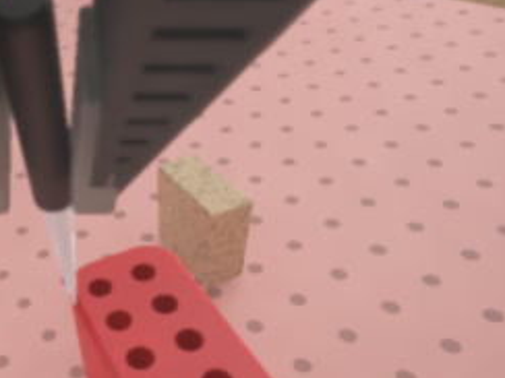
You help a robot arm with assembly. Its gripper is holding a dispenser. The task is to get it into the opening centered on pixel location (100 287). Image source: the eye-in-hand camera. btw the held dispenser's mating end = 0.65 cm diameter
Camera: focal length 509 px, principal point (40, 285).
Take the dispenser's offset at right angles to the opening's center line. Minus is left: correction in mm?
7.9 mm

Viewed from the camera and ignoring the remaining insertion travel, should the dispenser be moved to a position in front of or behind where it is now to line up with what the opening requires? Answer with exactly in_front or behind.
behind

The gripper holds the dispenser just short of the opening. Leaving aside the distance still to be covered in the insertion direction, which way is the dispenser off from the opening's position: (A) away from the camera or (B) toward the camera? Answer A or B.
B

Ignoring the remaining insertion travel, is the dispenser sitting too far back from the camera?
No.

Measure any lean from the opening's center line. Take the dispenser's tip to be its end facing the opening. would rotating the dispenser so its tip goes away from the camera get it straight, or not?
no
